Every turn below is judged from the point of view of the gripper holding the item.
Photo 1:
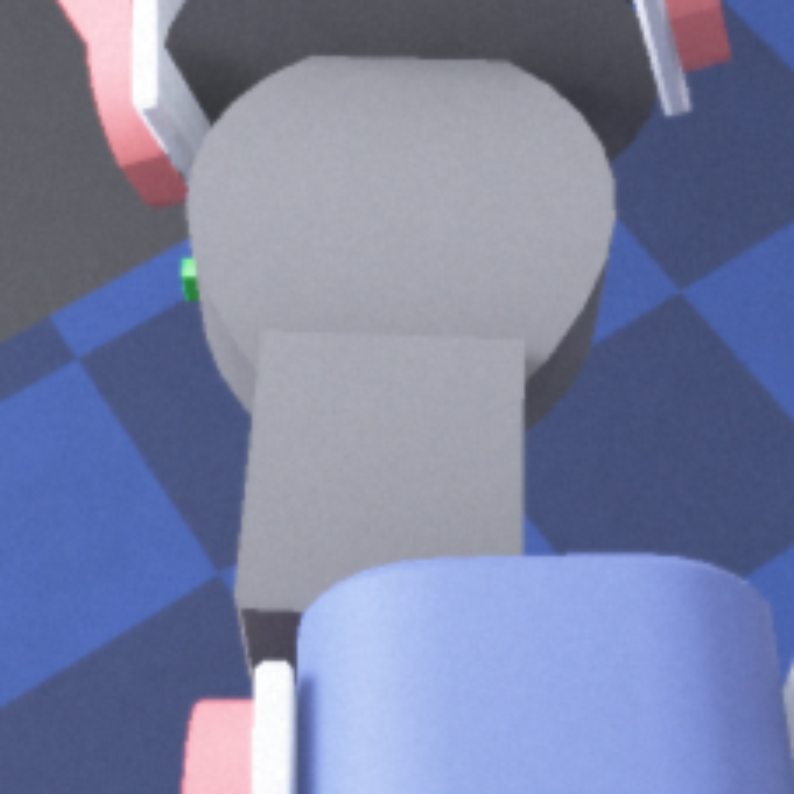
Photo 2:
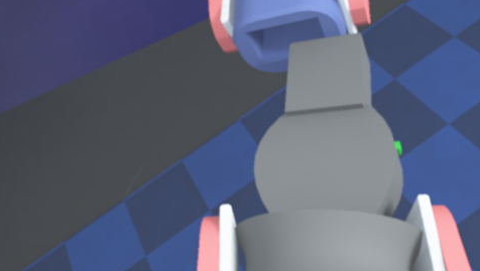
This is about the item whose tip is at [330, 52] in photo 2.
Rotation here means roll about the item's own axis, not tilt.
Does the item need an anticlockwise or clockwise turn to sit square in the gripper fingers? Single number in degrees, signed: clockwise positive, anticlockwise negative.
17
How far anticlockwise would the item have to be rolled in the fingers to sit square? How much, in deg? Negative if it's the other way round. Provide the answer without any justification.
-17
